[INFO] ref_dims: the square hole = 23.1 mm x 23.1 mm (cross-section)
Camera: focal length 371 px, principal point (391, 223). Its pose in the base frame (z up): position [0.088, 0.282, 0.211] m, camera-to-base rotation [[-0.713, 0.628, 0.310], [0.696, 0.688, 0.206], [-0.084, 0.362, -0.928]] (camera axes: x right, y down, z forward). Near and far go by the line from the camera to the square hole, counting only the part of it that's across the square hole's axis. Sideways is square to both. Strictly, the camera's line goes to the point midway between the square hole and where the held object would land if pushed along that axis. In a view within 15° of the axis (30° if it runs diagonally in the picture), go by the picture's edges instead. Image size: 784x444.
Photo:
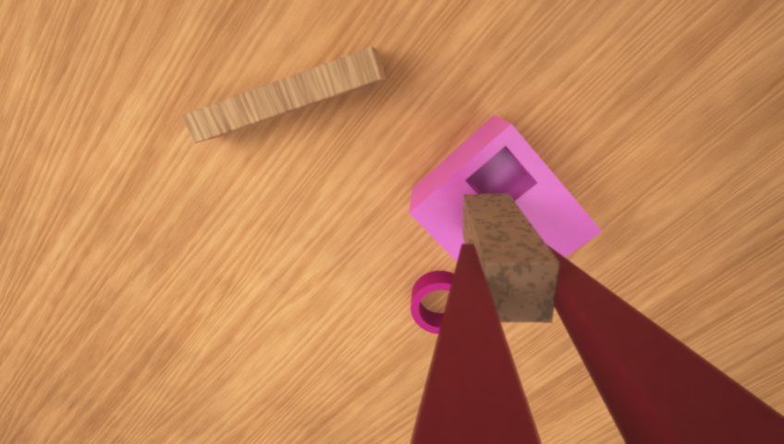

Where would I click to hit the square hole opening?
(501, 181)

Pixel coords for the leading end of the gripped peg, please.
(484, 214)

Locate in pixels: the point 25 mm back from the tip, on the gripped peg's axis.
(494, 235)

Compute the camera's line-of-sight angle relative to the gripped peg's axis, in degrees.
22 degrees

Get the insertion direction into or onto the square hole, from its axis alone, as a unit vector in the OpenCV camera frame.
[0.08, -0.36, 0.93]

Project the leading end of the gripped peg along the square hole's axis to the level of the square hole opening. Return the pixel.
(484, 212)

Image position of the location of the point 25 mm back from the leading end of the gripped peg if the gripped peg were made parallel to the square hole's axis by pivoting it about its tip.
(494, 235)

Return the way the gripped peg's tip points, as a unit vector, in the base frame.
[0.00, 0.00, -1.00]

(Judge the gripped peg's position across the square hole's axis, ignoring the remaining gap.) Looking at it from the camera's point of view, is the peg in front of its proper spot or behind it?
behind

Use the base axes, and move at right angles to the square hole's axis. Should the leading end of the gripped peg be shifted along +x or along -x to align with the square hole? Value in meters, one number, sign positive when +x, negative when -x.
-0.0151

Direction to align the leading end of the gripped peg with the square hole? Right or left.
Right

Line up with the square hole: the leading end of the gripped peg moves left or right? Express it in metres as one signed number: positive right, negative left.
0.0135

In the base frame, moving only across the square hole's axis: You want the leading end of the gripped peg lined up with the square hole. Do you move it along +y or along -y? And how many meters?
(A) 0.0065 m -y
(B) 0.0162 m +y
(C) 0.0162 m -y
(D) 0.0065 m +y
A

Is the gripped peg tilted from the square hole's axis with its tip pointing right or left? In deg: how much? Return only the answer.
0 degrees
